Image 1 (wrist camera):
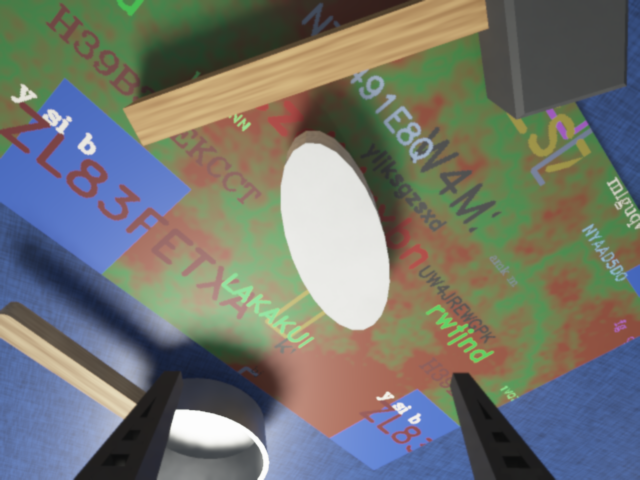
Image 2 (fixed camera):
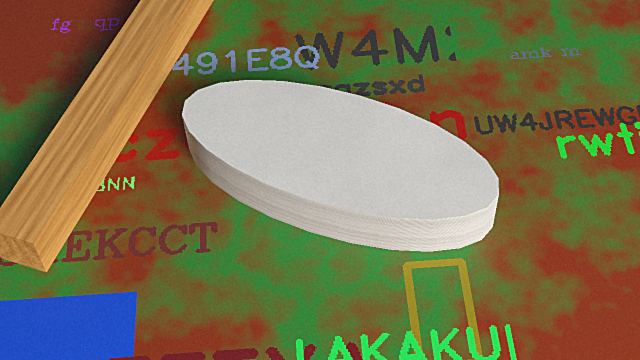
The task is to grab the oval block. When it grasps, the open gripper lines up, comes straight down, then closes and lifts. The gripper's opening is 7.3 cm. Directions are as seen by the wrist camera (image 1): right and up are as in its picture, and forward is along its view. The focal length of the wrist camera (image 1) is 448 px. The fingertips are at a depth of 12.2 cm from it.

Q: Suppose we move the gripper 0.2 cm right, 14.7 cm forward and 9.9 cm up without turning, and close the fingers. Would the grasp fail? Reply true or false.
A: true
